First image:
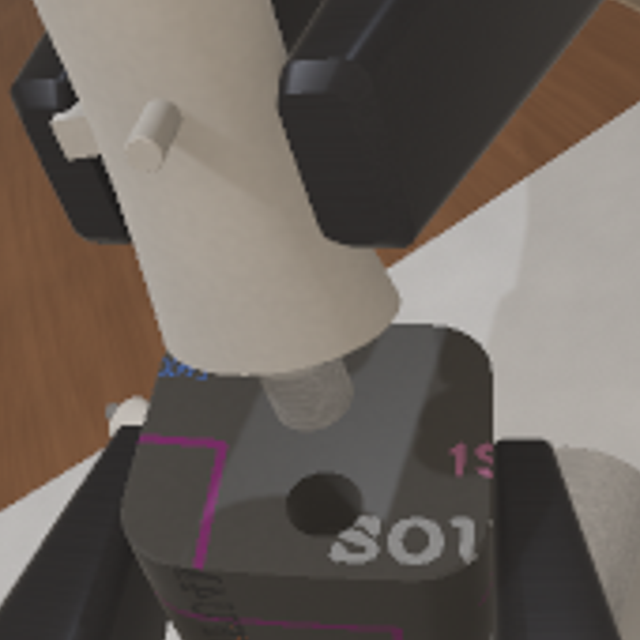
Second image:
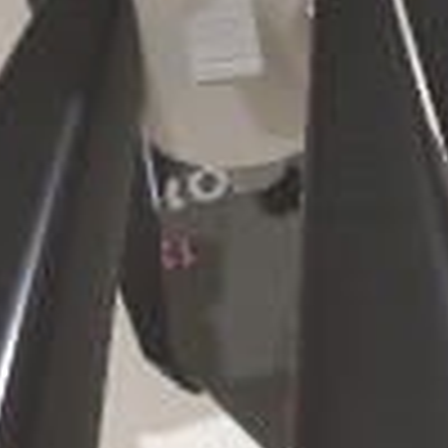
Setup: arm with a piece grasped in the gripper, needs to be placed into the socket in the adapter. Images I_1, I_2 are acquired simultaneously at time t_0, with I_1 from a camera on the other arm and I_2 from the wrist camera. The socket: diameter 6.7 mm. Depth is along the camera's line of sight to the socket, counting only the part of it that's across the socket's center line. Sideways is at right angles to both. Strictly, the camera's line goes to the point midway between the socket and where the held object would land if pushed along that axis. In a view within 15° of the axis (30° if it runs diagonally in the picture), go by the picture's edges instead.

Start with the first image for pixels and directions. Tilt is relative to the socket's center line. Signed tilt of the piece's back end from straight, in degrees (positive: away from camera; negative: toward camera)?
+6°
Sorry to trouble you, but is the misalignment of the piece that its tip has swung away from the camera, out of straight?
No
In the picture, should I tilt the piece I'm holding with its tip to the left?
Yes
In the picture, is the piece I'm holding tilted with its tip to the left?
No
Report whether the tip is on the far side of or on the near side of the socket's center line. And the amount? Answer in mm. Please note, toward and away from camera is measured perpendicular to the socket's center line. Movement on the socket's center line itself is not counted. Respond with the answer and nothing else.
Far side, 2.9 mm
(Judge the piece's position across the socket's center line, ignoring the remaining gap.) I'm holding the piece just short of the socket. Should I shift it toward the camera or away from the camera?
I should shift it toward the camera.
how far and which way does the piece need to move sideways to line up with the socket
1.0 mm left
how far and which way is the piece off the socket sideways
1.0 mm right
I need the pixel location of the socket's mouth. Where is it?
(324, 504)
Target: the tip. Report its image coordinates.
(315, 401)
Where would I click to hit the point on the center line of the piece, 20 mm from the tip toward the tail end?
(230, 205)
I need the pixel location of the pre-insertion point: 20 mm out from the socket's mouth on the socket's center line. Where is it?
(291, 353)
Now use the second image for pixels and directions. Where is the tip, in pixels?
(253, 164)
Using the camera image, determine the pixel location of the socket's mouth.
(280, 190)
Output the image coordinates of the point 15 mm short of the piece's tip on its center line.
(236, 82)
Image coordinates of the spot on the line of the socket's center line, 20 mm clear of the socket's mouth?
(222, 87)
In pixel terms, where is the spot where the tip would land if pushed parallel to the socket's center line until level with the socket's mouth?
(283, 214)
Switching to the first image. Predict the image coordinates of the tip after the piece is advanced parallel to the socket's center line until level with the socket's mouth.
(329, 474)
